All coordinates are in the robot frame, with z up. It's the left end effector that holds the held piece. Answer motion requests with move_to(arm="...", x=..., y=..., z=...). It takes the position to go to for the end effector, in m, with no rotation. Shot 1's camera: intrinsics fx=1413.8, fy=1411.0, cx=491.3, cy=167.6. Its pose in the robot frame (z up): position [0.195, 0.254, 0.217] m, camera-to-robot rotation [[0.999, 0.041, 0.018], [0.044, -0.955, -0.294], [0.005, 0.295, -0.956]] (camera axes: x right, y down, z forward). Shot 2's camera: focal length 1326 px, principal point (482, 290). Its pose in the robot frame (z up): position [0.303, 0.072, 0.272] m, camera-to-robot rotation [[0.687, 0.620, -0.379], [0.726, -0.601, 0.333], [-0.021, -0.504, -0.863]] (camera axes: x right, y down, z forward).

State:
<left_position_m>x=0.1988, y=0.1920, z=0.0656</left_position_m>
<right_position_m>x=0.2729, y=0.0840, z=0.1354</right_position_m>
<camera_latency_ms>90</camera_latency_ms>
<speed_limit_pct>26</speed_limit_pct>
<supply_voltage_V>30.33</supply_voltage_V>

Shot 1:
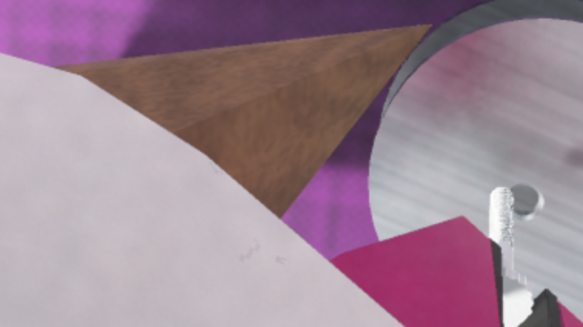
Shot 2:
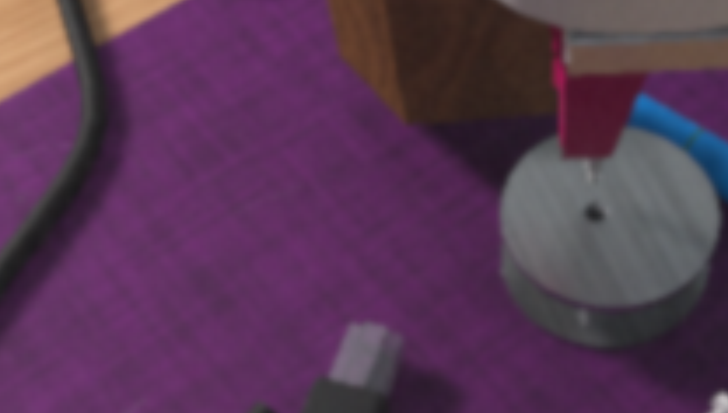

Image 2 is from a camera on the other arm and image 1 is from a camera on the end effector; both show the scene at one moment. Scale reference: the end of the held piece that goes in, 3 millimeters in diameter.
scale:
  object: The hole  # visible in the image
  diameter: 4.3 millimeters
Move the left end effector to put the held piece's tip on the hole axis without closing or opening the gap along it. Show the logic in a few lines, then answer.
Now at x=0.1988, y=0.1920, z=0.0656
Move by x=0.0032, y=-0.0027, z=0.0000
x: 0.1988 + 0.0032 = 0.2020
y: 0.1920 - 0.0027 = 0.1893
z: 0.0656 + 0.0000 = 0.0656
Final answer: move_to(arm="left", x=0.2020, y=0.1893, z=0.0656)

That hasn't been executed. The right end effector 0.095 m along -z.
move_to(arm="right", x=0.2729, y=0.0840, z=0.0404)
